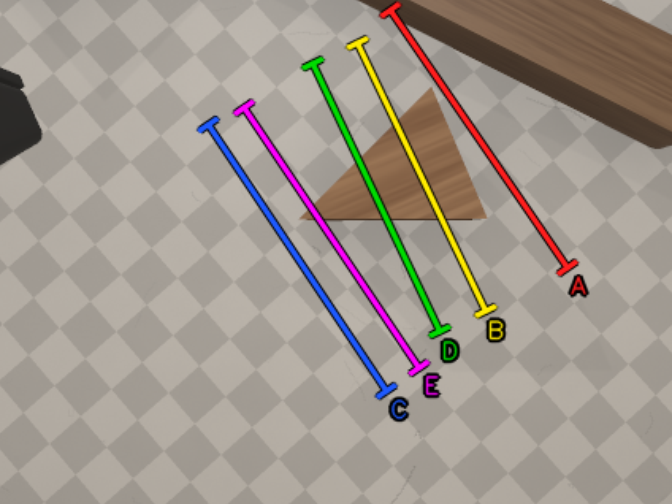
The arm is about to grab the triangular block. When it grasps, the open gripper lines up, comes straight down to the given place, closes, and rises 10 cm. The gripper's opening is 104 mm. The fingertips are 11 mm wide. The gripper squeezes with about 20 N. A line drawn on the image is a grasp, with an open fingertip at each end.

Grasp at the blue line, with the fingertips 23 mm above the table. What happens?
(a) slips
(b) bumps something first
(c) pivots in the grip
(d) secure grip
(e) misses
e
